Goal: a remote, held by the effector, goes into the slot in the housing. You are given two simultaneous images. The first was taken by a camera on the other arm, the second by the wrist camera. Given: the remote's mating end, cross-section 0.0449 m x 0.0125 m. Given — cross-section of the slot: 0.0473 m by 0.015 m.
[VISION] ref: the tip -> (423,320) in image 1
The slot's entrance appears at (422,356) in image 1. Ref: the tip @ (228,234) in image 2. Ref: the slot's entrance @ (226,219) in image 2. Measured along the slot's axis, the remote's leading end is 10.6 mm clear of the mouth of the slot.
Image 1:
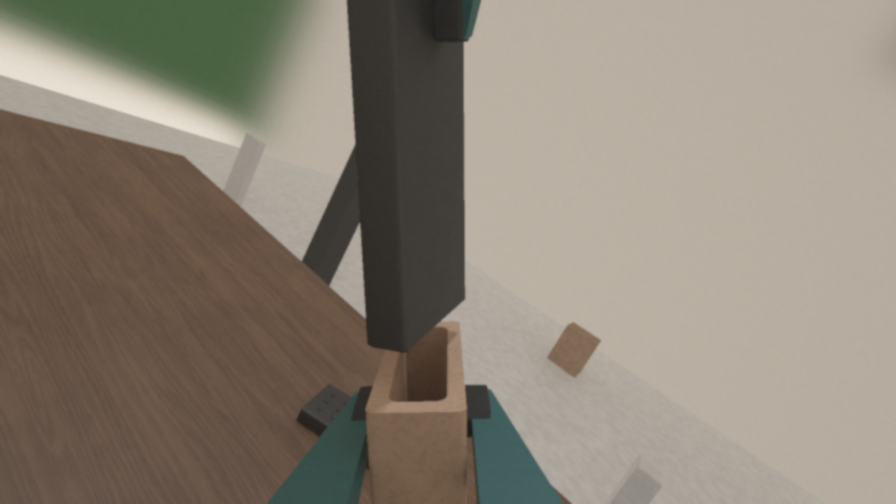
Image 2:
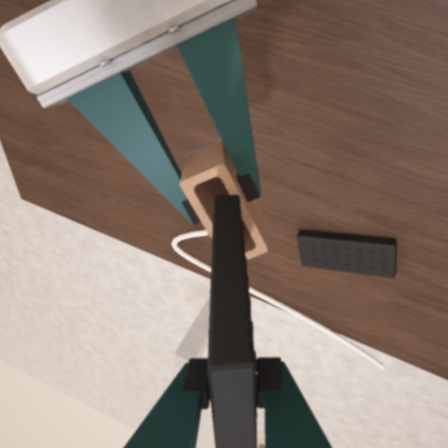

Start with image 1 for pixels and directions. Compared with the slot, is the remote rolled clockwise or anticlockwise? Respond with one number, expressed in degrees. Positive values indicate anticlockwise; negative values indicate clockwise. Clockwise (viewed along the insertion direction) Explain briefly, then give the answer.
Across its tip, its midline runs from (407,318) to (438,323)
Matched to the slot, that would run from (405,321) to (440,320)
So it's rolled about 23° clockwise
Answer: -23

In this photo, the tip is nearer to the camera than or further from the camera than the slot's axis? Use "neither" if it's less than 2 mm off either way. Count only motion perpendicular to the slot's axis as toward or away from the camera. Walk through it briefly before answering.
Image 1: tip at (423,320), slot at (422,356)
Image 2: tip at (228,234), slot at (226,219)
Let g be the gap along the axis, d the offset away from image 1's camera, and s the offset to the right in image 1
s ≈ 0.5 mm
In image 1 it looks 10.8 mm out along the axis: 0.89 g + 0.45 d = 10.8
In image 2 it looks 7.6 mm out along the axis: 0.49 g + 0.77 d + 0.41 s = 7.6
Solving: g = 10.7 mm, d = 2.8 mm
Answer: Further

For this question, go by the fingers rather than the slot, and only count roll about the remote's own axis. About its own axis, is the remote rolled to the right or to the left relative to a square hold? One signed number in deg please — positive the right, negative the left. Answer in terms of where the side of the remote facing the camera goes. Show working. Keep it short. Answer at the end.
Across its tip, its midline runs from (407,318) to (438,323)
Square in the fingers, that would run from (407,318) to (438,323)
So it's rolled about 0°
Answer: 0

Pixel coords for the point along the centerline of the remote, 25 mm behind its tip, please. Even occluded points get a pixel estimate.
(420,241)

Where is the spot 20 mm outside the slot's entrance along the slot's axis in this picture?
(420,294)

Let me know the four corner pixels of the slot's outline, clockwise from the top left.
(405,326), (446,326), (447,400), (386,401)

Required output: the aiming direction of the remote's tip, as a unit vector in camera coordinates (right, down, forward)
[0.01, 0.98, 0.21]

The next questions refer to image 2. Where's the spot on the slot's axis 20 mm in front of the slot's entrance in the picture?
(226,239)

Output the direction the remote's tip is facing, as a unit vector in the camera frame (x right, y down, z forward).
[-0.09, -0.50, 0.86]

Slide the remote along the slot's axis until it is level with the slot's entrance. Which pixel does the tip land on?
(228,223)

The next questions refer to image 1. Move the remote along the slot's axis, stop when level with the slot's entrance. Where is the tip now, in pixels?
(423,352)
